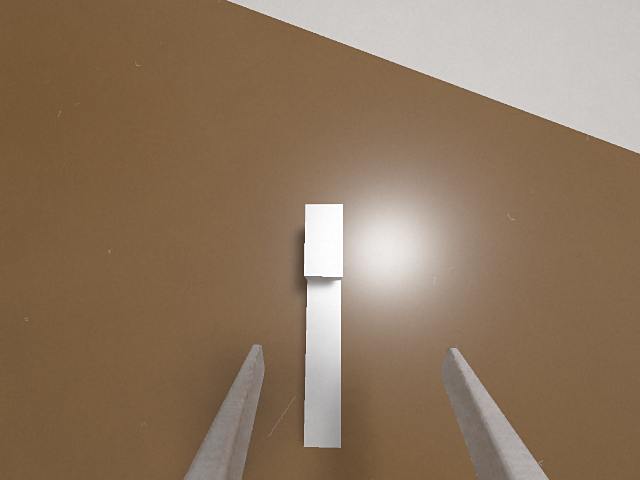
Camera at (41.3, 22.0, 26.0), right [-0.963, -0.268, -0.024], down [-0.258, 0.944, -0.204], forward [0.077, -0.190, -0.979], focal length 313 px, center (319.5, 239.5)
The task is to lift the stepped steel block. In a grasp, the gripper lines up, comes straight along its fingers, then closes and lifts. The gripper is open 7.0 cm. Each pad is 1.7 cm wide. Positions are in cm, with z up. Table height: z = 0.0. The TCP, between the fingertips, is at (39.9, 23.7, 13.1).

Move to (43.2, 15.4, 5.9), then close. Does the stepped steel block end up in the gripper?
No.

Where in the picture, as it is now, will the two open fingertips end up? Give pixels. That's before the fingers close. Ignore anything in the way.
(274, 201) and (378, 202)
